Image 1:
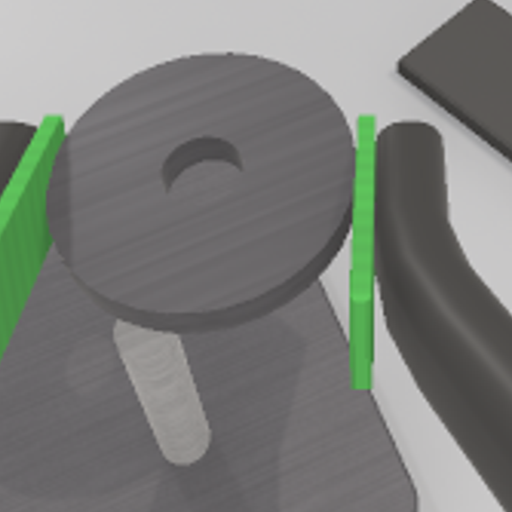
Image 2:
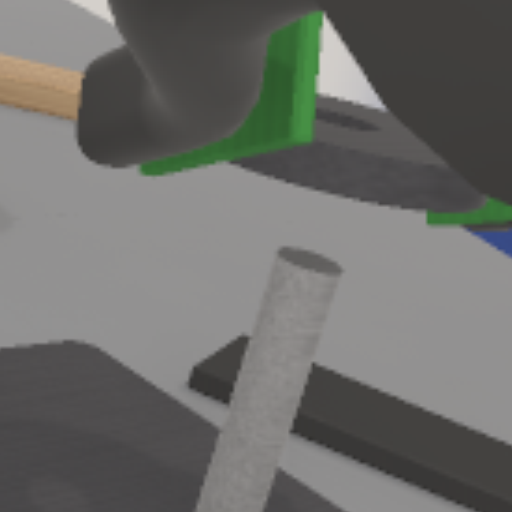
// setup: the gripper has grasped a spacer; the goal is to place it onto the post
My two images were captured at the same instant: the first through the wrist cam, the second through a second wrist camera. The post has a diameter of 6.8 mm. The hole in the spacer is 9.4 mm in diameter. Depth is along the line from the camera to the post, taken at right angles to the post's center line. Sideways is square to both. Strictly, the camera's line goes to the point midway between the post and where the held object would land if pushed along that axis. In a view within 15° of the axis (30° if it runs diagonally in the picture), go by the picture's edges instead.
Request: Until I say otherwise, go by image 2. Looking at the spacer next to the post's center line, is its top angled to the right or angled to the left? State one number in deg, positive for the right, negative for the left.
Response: -3

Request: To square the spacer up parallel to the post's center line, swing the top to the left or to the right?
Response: right

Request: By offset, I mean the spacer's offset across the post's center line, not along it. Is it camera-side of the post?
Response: No.

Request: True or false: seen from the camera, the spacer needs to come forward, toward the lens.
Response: True

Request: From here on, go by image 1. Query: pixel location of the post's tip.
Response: (143, 329)

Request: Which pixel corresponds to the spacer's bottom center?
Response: (208, 193)

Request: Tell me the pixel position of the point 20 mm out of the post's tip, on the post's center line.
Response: (110, 241)

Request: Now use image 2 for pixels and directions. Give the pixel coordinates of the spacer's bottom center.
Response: (329, 161)

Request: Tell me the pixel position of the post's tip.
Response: (309, 260)

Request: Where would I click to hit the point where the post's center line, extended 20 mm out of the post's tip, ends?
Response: (369, 63)

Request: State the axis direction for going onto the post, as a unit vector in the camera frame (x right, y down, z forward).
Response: [-0.25, 0.91, 0.33]

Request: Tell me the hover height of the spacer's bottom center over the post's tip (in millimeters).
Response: 7.2

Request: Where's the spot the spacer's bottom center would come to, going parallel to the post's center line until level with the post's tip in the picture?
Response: (310, 223)

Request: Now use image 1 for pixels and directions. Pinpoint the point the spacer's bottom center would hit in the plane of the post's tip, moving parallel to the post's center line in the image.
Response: (215, 224)
